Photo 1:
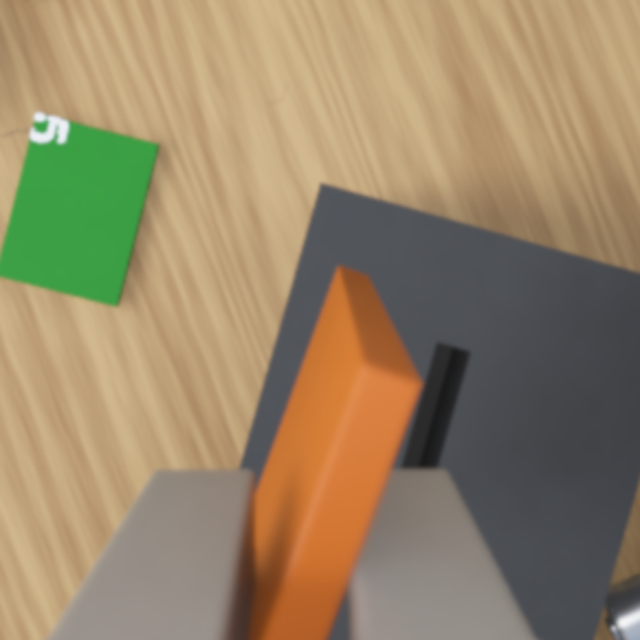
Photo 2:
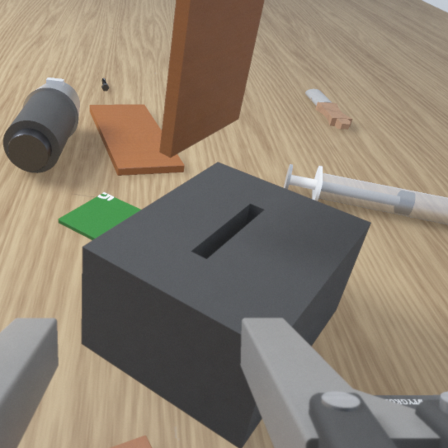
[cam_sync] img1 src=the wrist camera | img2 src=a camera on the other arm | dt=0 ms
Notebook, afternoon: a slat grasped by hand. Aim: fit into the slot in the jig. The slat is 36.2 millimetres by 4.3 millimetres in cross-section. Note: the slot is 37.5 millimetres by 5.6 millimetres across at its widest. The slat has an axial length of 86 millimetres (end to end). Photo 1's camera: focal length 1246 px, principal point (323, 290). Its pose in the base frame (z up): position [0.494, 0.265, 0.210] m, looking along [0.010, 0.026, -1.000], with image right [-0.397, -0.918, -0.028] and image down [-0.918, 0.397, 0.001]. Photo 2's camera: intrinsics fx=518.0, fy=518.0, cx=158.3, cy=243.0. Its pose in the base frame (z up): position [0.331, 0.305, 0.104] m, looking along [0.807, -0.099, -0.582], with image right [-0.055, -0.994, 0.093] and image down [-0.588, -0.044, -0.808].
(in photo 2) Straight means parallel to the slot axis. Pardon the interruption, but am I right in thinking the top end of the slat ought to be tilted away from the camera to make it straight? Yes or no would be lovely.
Yes
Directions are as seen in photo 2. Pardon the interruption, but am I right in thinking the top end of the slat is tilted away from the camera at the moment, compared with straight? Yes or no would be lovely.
No
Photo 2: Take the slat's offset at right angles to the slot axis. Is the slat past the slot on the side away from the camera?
Yes
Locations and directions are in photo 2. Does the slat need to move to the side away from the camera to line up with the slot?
No
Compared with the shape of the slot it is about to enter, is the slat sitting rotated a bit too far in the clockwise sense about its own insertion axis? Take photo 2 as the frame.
Yes
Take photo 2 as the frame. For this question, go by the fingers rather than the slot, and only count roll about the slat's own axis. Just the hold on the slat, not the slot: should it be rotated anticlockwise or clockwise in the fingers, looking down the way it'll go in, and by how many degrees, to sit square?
Anticlockwise, 20°
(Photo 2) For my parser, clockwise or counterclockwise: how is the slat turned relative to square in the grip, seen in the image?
clockwise
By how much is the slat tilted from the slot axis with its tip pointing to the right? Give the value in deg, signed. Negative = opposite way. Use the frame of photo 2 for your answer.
-1
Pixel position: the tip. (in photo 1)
(308, 391)
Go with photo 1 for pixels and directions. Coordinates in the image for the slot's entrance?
(421, 461)
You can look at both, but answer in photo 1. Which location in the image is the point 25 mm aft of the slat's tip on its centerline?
(308, 429)
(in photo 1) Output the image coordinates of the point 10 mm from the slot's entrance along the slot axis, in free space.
(424, 470)
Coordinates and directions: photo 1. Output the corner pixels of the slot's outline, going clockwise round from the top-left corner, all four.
(436, 341), (471, 351), (405, 580), (371, 570)
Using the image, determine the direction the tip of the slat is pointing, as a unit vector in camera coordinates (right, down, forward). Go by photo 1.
[-0.01, -0.10, 1.00]
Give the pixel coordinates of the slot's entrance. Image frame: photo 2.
(230, 229)
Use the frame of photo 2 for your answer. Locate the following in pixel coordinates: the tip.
(201, 135)
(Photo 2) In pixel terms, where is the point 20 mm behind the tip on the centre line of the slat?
(211, 74)
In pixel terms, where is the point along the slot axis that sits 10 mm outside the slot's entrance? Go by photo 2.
(236, 201)
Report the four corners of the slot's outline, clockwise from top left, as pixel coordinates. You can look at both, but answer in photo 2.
(190, 251), (250, 203), (264, 209), (206, 259)
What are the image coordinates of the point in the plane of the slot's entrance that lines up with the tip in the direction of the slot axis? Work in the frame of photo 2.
(191, 197)
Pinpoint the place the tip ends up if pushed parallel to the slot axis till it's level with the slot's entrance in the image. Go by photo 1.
(314, 379)
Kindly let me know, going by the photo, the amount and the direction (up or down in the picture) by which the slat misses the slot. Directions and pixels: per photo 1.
Up, 13 mm
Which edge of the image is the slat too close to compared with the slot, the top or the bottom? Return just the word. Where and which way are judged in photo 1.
top
